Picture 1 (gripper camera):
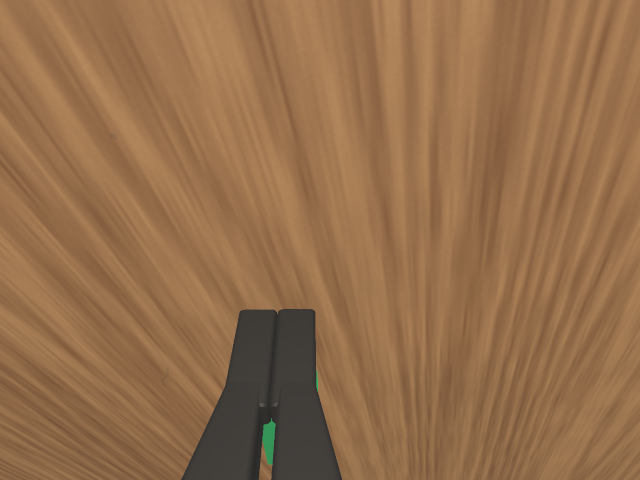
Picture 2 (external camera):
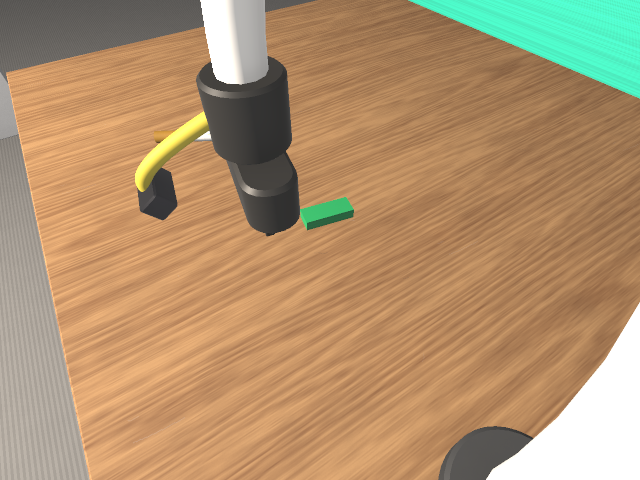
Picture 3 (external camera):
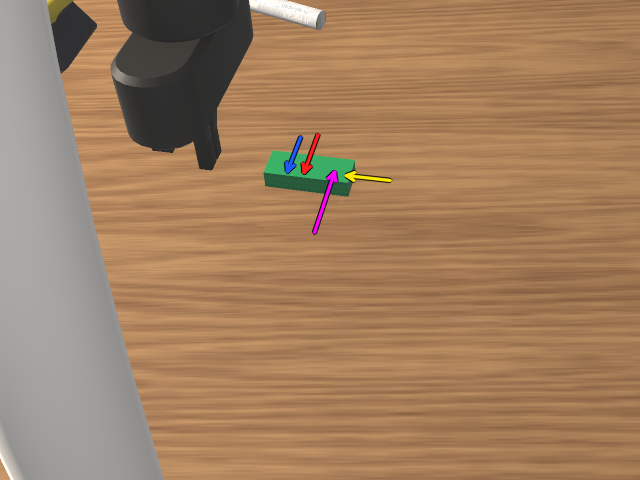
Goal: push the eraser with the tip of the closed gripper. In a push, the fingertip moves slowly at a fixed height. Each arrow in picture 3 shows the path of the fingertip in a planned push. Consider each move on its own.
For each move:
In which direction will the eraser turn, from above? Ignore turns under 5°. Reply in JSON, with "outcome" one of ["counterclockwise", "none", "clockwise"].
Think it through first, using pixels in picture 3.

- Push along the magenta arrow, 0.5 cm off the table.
Center of mass: (309, 173)
Path: (314, 232) to (334, 172)
Looking along the push, its line passes 1.5 cm right of the center of mass.
Pushing on the right turns it counterclockwise.
Answer: {"outcome": "counterclockwise"}

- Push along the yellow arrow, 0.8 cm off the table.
Center of mass: (309, 173)
Path: (390, 180) to (346, 175)
The line of the push goes through the center of mass.
That leaves almost no lever to turn it.
Answer: {"outcome": "none"}
